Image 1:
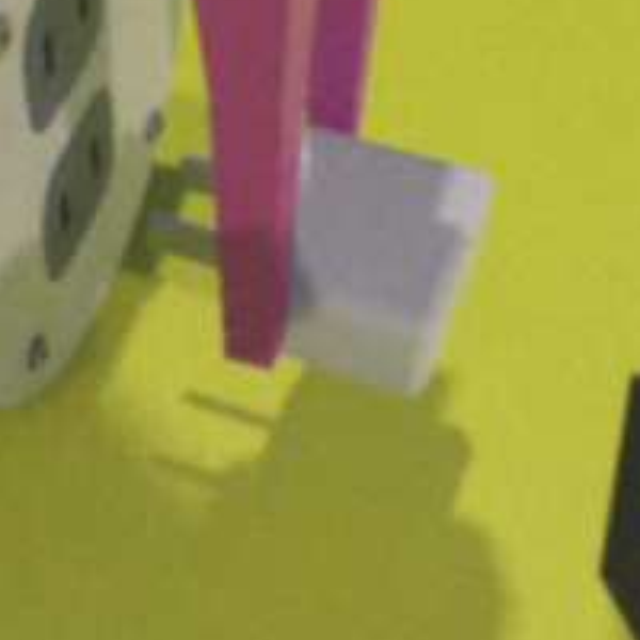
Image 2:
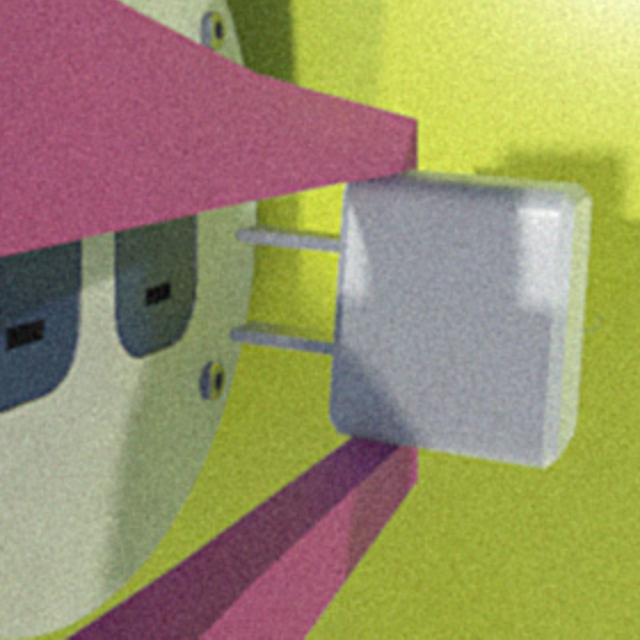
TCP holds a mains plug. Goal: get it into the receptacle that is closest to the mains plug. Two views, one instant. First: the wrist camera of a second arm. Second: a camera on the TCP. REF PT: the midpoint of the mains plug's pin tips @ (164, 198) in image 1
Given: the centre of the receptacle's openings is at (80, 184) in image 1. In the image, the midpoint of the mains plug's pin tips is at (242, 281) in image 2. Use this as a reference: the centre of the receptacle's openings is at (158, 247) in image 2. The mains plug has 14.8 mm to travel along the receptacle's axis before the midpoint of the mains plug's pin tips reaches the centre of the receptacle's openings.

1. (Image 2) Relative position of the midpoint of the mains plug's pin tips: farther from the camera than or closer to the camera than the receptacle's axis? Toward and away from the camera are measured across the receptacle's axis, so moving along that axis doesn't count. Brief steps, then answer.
Image 2: tip at (242, 281), receptacle at (158, 247)
Image 1: tip at (164, 198), receptacle at (80, 184)
Let g be the gap along the axis, d the offset away from image 2's camera, and s the offset downward in image 2
s ≈ 3.9 mm
In image 2 it looks 10.9 mm out along the axis: 0.88 g + 0.48 d - 0.01 s = 10.9
In image 1 it looks -0.7 mm across the axis (down is positive): 0.77 d + 0.64 s = -0.7
Solving: g = 14.7 mm, d = -4.2 mm
Final answer: Closer
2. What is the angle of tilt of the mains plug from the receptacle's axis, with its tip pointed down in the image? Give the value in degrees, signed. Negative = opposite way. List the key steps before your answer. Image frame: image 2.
Tip at (242, 281)
30 mm back along its center line: (466, 309)
If it were straight, that would be at (467, 292)
The difference has a component of 17.4 px down in the image
At about 8.3 px/mm, that's 17.4 / 8.3 = 2.1 mm
Its back end leans asin(2.1 / 30) = 4° that way, so its tip points up in the image
Final answer: -4
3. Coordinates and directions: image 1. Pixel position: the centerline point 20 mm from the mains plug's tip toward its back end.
(296, 237)
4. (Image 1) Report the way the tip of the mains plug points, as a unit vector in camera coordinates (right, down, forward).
[-0.91, -0.28, 0.32]
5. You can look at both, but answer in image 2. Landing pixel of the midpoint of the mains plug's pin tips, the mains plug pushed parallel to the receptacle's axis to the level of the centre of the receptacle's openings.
(140, 276)
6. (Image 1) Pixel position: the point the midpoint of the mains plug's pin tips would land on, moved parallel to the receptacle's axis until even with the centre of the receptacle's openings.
(69, 176)
